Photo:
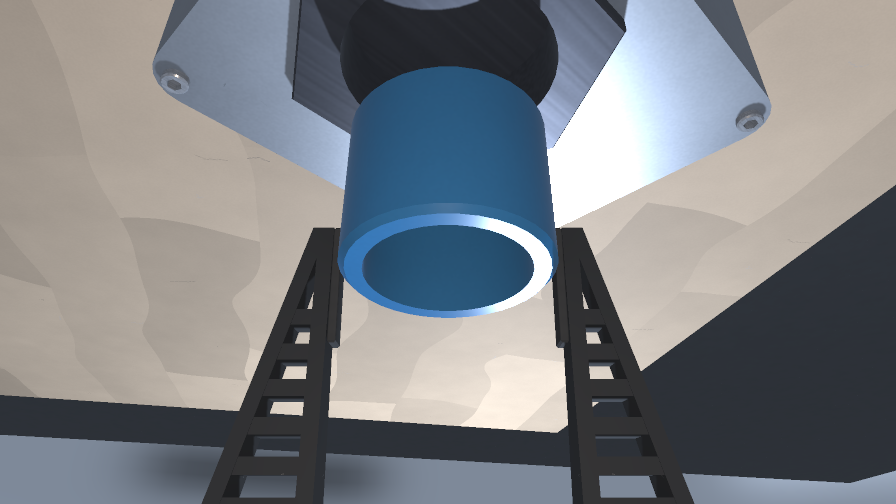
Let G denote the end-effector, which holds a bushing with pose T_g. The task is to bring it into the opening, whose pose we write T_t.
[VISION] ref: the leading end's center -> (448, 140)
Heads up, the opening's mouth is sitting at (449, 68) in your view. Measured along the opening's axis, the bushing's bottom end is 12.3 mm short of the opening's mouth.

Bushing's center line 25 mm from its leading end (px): (448, 252)
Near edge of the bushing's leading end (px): (447, 66)
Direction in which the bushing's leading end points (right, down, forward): [0.00, -0.85, 0.52]
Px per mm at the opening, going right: 5.2
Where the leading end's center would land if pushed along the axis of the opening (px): (448, 94)
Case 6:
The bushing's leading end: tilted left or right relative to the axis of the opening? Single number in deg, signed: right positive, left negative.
0
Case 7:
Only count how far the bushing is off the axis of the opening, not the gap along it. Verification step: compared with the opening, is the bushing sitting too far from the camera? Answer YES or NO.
YES
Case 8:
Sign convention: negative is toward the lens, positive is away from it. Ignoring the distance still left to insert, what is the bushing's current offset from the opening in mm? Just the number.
6.9
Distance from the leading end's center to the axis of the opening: 6.9 mm
